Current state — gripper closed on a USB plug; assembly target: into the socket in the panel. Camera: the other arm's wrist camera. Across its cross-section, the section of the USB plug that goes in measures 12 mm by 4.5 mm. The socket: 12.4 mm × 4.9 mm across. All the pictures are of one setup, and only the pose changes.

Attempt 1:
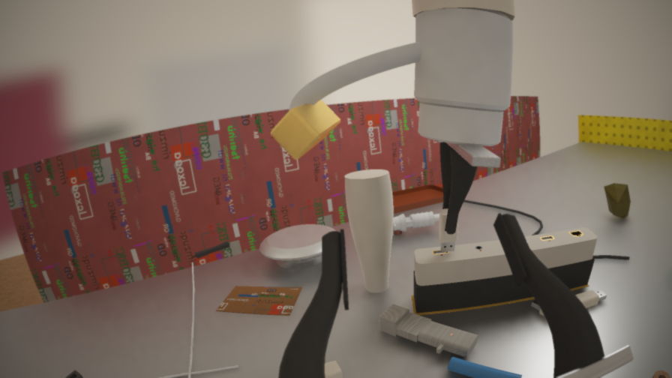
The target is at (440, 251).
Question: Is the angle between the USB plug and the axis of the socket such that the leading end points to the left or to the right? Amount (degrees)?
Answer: 1° left
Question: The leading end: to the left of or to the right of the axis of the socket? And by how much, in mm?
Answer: 6 mm right
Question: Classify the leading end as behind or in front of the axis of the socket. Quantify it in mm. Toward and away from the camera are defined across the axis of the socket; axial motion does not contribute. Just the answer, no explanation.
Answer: 2 mm in front
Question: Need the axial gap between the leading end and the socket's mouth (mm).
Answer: 3

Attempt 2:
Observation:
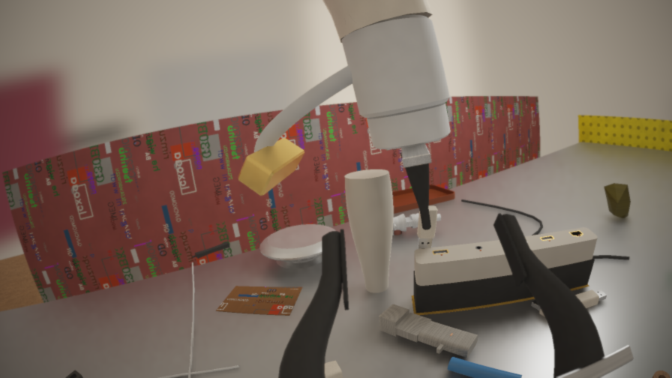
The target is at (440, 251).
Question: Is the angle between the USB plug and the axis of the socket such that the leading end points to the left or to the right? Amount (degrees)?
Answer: 7° left
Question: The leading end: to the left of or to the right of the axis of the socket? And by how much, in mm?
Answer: 15 mm left
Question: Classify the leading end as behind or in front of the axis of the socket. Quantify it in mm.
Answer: 7 mm behind
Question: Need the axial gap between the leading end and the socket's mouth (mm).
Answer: 1

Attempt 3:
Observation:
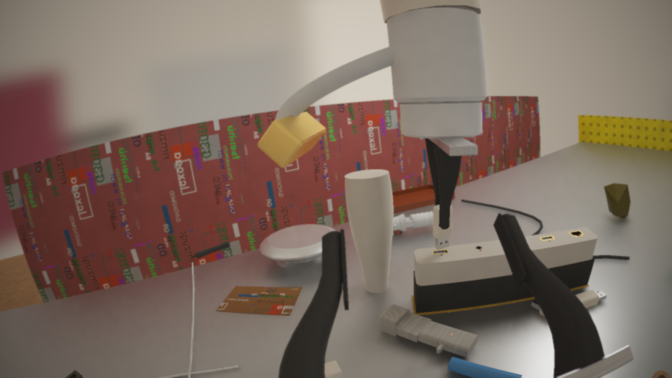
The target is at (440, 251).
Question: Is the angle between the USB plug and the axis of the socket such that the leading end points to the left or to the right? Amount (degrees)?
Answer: 0°
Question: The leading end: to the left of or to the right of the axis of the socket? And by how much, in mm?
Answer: 1 mm right
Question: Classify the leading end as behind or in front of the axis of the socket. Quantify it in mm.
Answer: 0 mm
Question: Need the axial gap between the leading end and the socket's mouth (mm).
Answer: 5

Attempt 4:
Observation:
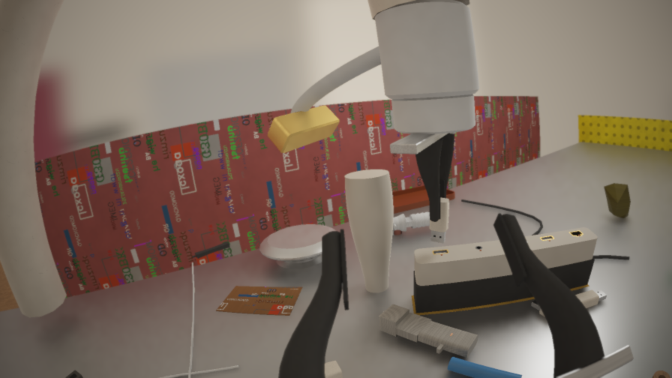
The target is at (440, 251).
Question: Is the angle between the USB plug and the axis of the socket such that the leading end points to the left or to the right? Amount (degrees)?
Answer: 3° left
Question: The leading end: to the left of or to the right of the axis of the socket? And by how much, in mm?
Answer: 2 mm left
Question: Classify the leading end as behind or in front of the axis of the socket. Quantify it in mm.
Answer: 2 mm behind
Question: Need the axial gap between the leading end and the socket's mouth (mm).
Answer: 10

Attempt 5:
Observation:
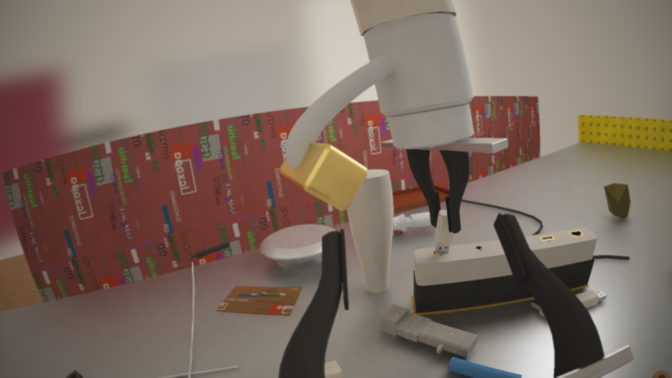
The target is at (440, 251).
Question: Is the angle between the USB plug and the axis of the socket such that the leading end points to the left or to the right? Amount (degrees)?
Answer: 8° left
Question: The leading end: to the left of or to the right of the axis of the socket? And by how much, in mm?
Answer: 1 mm right
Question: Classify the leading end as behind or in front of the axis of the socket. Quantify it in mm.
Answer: 1 mm in front
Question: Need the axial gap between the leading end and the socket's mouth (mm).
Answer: 1

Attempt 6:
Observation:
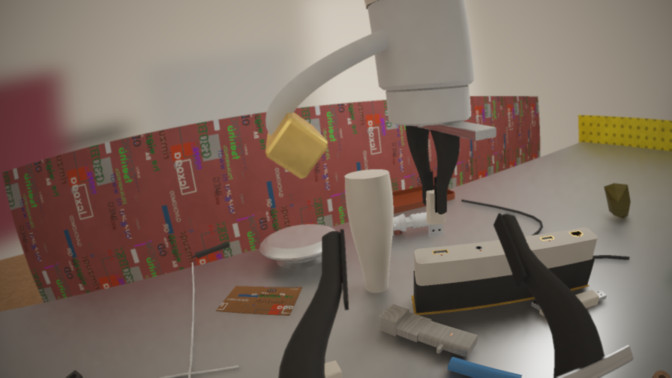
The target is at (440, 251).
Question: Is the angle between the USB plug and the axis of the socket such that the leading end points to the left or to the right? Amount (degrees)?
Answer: 0°
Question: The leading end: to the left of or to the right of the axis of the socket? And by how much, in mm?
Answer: 4 mm left
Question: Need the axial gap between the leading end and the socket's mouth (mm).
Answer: 17
